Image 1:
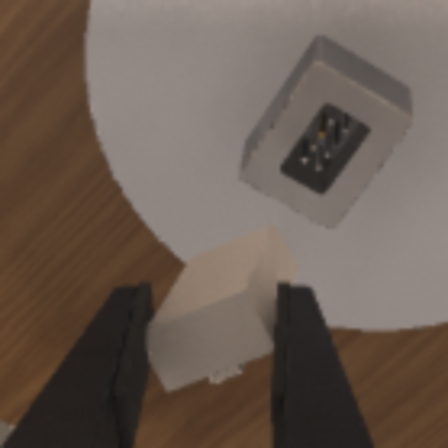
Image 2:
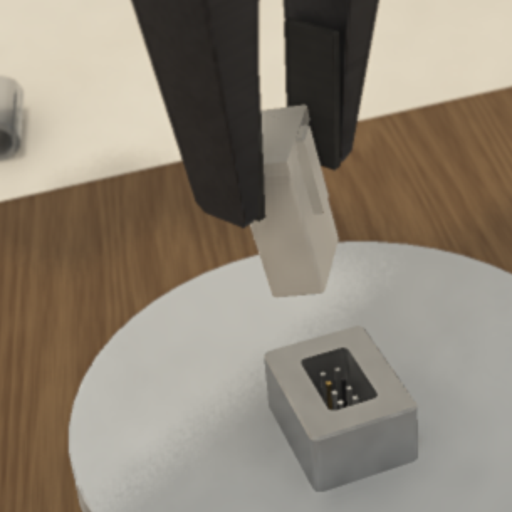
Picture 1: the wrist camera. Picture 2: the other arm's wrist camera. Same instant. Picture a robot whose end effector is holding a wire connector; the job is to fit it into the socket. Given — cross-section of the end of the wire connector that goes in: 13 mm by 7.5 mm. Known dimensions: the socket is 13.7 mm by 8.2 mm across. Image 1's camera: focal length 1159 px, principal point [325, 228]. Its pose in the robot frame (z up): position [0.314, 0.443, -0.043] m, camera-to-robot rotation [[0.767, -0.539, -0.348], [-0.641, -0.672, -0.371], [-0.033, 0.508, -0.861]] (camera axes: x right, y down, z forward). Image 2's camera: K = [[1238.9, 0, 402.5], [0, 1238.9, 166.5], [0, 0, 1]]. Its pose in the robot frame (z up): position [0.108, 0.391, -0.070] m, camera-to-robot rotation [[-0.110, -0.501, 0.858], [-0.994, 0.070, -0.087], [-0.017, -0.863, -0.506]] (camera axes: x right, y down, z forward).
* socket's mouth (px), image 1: [324, 149]
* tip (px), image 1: [244, 264]
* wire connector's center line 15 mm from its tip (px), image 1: [218, 316]
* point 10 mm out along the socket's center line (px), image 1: [322, 181]
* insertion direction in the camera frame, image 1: [0.03, -0.51, 0.86]
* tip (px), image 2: [306, 268]
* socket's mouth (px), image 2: [338, 378]
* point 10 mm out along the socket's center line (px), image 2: [335, 327]
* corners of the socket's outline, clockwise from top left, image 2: [298, 360], [346, 346], [379, 396], [330, 412]
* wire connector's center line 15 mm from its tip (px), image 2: [280, 178]
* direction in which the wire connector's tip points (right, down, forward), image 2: [0.19, 0.84, 0.51]
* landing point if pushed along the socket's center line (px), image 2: [316, 419]
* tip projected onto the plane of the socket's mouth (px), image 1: [261, 166]
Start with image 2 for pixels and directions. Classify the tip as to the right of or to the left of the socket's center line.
left
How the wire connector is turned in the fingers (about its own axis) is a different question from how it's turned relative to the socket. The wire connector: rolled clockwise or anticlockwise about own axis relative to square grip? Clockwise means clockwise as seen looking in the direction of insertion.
anticlockwise
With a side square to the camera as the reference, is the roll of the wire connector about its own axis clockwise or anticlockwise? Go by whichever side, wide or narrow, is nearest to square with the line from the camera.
clockwise
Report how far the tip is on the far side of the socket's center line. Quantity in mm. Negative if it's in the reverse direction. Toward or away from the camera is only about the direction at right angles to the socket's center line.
-9.2
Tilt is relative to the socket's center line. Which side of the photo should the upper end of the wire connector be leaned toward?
The right.
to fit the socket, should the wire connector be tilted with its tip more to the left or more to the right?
left
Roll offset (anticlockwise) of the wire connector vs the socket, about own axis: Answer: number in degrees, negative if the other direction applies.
-31
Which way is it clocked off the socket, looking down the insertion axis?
Clockwise
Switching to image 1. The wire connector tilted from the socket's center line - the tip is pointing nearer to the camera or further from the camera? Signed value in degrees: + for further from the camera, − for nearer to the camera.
7
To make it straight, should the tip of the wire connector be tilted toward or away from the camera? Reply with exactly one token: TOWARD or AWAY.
TOWARD
